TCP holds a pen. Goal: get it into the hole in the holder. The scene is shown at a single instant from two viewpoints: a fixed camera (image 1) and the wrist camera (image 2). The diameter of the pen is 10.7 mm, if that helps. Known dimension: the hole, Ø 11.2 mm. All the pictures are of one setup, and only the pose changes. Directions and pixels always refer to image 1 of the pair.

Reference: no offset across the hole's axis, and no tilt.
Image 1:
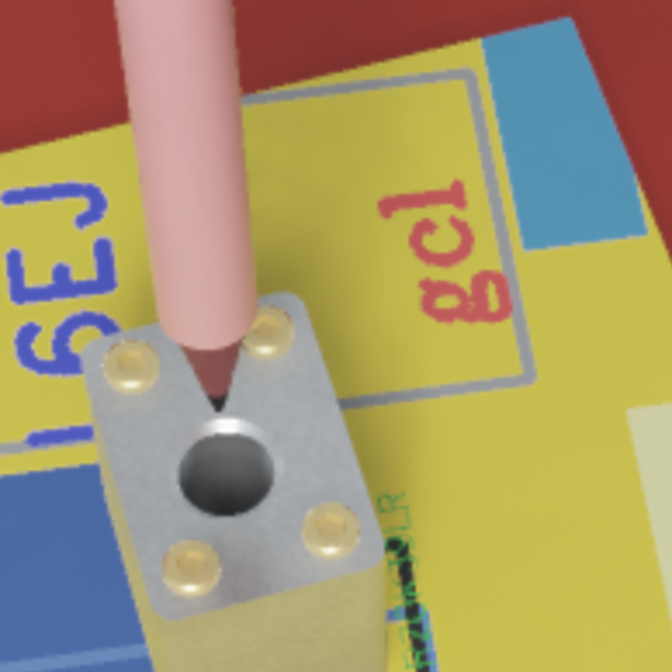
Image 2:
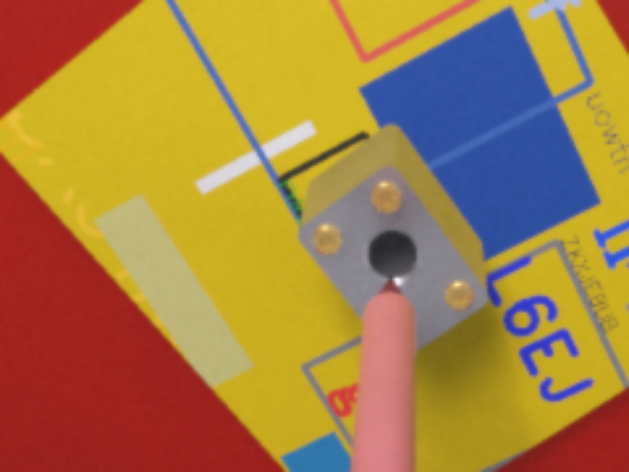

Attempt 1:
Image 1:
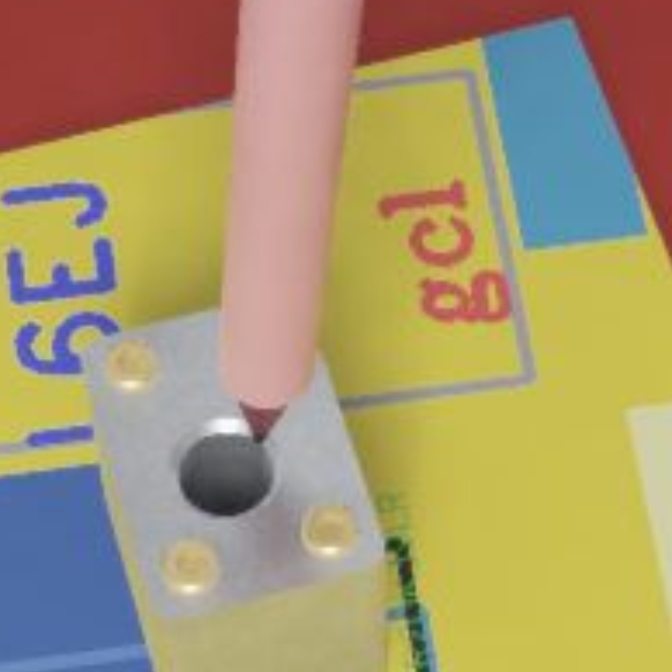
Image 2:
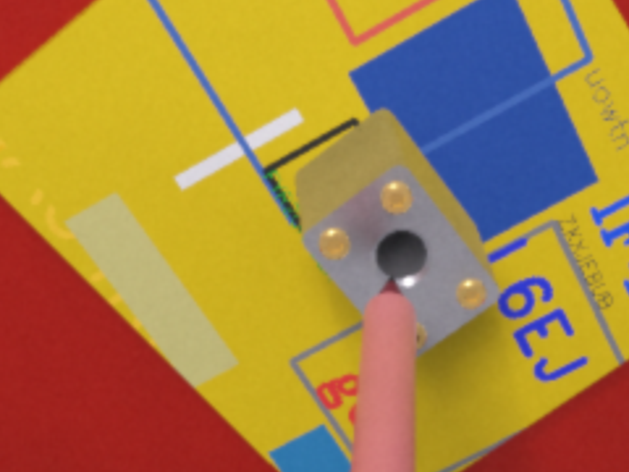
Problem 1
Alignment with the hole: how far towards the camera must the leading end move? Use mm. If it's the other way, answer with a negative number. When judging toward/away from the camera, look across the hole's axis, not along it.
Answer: 3.3

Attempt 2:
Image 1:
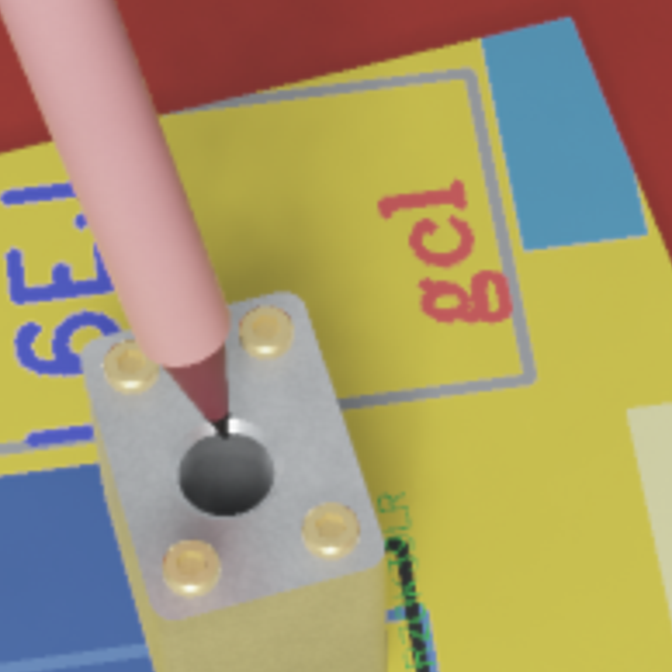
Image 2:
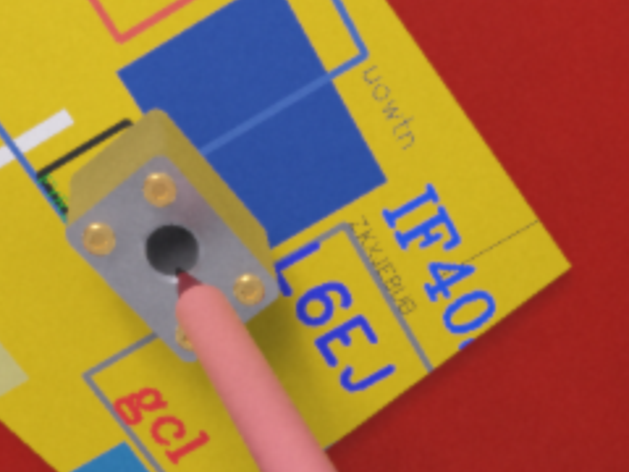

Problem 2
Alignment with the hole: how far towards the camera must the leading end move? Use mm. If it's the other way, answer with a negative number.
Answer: 2.7

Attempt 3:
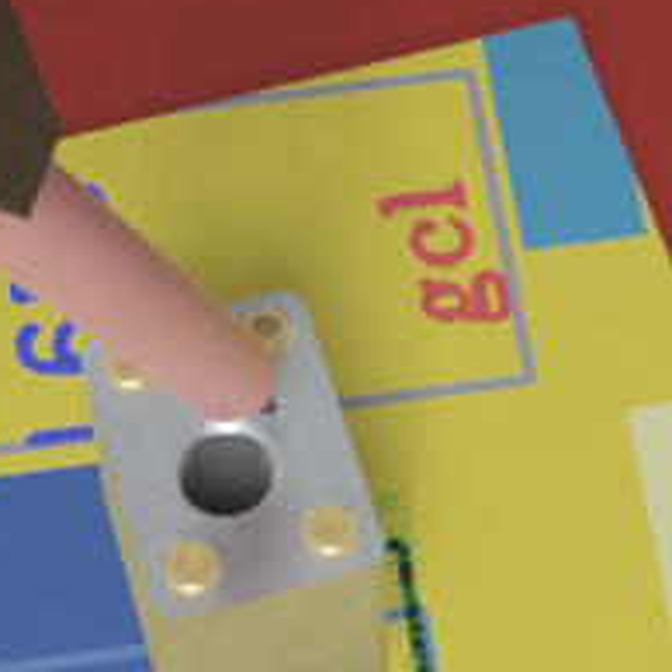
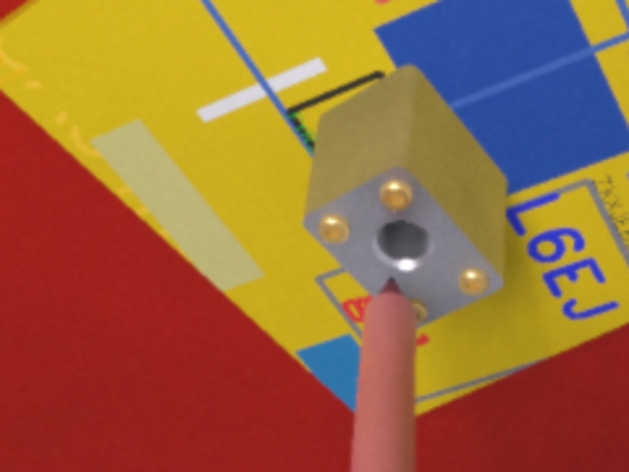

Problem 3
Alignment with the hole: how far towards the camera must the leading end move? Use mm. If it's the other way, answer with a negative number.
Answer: 6.7

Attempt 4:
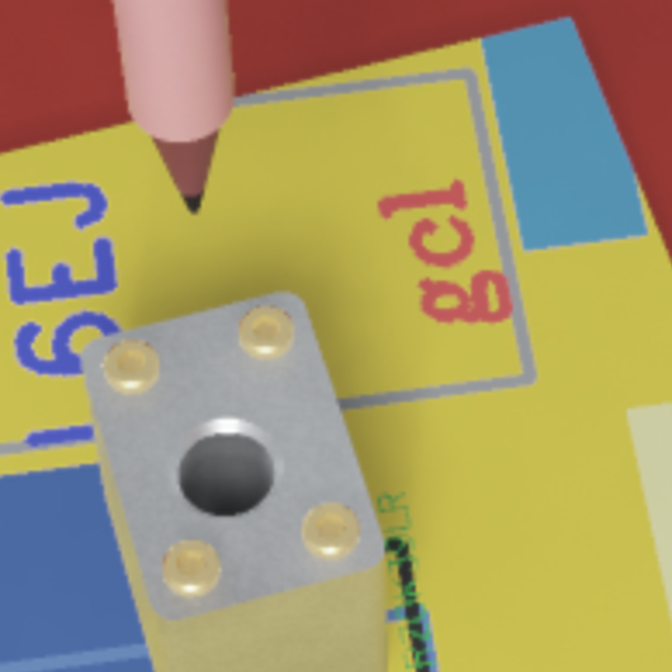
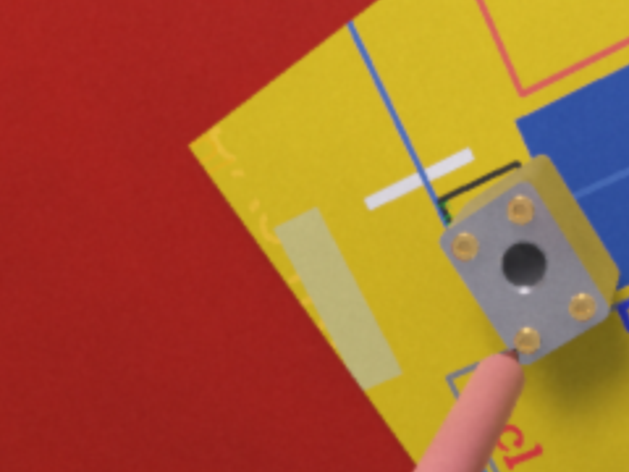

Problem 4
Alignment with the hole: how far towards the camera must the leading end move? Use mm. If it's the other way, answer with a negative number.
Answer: 8.7
